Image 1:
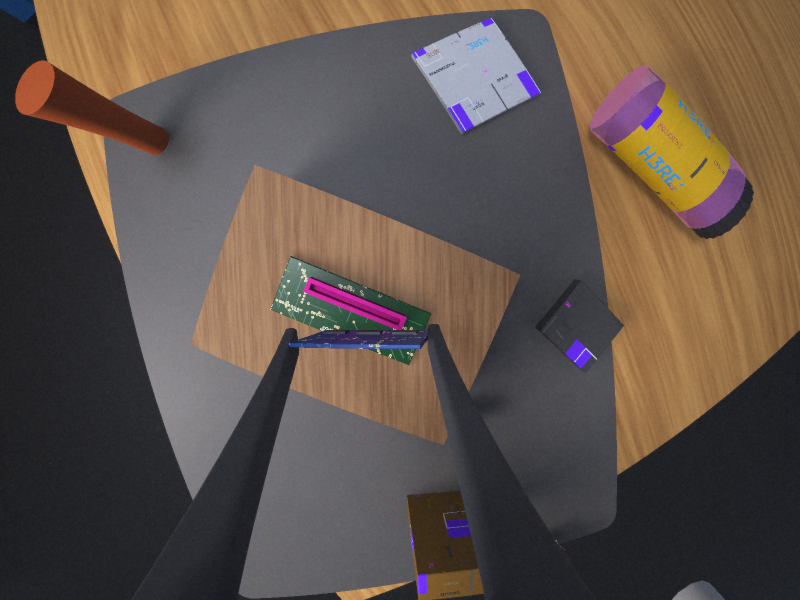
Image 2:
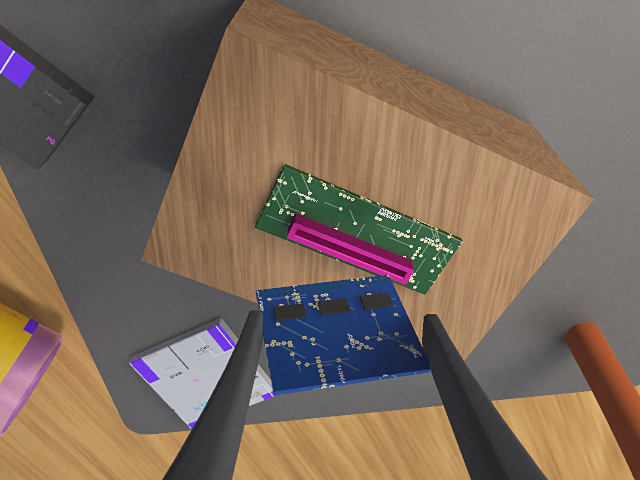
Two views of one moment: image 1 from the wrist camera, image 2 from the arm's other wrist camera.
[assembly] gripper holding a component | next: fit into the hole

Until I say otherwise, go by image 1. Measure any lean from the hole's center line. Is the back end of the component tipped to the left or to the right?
left

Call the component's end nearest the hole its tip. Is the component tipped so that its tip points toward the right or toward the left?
Its tip points toward the right.

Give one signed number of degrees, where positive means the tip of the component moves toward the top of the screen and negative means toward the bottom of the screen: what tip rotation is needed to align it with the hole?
5

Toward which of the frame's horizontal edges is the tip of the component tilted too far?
Toward the bottom edge

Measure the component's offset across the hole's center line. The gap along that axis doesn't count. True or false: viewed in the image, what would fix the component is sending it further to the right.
False

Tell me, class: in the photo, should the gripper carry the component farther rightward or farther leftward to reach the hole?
It should carry it farther leftward.

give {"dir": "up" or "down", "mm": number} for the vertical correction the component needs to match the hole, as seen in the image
{"dir": "up", "mm": 7.5}

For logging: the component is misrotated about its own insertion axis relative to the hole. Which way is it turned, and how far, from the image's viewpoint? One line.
counterclockwise 24 degrees
